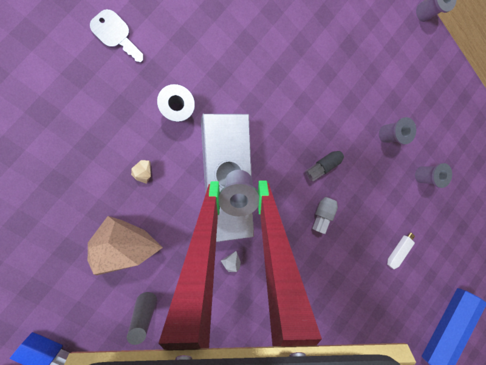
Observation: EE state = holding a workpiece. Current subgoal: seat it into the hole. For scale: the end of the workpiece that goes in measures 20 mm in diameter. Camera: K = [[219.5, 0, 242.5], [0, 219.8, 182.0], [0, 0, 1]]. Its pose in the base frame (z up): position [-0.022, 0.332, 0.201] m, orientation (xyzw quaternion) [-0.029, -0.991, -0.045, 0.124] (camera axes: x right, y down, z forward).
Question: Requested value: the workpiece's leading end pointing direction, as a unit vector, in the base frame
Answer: [-0.22, -0.48, -0.85]

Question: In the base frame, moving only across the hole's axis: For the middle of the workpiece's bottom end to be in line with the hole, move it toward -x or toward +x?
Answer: +x

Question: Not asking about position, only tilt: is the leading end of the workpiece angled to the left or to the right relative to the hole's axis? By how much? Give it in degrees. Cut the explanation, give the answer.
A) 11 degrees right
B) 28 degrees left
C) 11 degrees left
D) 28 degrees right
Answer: A

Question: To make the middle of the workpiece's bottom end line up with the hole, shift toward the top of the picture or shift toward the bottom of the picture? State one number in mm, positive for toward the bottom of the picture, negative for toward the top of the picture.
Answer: -4

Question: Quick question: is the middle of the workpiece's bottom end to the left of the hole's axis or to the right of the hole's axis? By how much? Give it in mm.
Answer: 4 mm right

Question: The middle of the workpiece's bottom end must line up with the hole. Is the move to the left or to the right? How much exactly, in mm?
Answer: 4 mm left

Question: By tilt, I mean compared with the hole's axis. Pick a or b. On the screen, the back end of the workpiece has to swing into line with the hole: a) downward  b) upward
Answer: b

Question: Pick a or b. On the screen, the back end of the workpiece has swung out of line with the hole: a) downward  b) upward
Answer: a

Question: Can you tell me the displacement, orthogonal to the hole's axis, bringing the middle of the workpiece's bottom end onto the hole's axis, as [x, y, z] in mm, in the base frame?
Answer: [4.0, -4.4, 0.0]

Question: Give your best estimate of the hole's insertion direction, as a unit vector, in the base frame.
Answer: [0.00, 0.00, -1.00]

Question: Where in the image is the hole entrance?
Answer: (229, 174)

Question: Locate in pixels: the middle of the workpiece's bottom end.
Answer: (238, 181)

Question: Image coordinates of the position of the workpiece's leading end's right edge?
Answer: (252, 182)

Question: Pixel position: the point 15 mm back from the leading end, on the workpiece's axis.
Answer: (238, 193)

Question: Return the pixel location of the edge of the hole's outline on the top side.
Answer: (229, 161)

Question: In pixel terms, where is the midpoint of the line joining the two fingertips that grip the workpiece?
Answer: (238, 190)

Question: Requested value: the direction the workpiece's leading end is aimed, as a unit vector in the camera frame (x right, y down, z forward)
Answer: [-0.02, -0.56, 0.83]

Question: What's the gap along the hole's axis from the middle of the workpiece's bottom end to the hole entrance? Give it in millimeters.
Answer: Hard to tell from nearly end-on: roughly 1 to 19 mm. A side view would settle it.

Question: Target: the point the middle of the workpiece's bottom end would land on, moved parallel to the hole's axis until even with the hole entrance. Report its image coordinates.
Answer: (234, 179)

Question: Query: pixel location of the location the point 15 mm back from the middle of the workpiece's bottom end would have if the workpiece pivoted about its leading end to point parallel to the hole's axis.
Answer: (243, 183)

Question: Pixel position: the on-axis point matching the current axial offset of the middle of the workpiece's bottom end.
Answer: (233, 175)
